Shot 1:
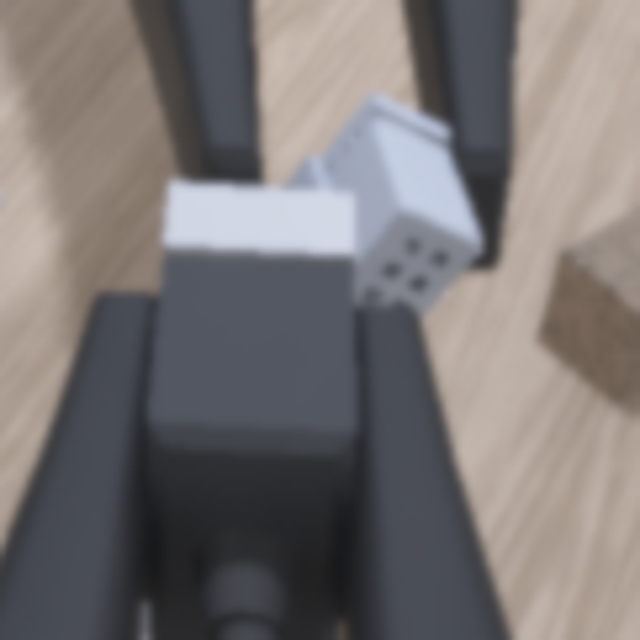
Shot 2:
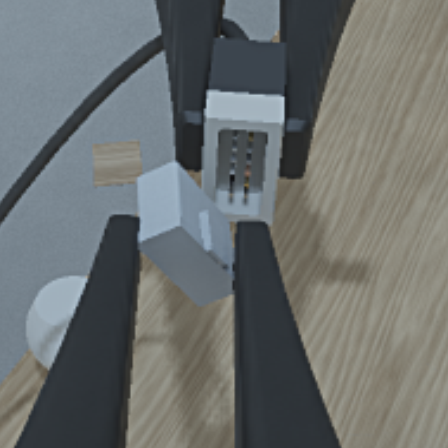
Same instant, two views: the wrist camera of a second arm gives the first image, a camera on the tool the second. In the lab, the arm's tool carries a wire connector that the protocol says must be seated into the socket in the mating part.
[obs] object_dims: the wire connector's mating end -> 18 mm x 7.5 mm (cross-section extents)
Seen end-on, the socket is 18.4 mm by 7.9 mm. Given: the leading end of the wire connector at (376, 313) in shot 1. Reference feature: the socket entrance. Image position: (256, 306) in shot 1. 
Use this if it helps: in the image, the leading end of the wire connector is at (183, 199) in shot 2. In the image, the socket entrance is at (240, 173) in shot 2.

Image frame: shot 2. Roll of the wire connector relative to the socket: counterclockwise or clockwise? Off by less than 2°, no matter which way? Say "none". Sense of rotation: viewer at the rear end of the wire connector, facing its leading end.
Counterclockwise
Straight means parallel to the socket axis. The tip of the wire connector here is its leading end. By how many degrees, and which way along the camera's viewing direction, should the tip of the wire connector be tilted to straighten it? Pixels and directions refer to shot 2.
5° away from the camera
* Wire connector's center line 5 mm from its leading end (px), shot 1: (363, 273)
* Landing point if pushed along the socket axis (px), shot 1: (376, 347)
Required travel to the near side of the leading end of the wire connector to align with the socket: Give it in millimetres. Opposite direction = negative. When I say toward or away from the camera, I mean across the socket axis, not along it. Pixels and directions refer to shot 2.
+3.9
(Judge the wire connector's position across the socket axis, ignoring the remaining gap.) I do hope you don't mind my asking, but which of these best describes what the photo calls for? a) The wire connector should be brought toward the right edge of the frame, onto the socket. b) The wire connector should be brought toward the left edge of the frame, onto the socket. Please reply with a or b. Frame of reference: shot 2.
a
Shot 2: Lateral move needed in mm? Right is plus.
8.6 mm
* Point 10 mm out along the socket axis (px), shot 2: (237, 214)
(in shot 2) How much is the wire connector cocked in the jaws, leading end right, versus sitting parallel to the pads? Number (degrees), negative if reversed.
-6
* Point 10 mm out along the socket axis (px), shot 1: (261, 215)
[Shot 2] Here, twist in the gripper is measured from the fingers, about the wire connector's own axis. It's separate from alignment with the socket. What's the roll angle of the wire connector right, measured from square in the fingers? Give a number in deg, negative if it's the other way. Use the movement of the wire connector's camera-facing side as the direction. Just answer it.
-32
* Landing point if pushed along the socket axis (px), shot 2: (185, 185)
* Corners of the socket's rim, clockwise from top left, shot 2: (218, 128), (268, 131), (260, 215), (213, 212)
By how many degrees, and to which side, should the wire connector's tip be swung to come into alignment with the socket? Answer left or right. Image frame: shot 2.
10 degrees, right
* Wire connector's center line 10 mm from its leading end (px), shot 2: (188, 246)
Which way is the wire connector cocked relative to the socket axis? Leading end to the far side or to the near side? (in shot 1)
Near side
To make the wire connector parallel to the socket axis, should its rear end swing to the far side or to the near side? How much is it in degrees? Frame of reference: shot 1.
Near side, 5°
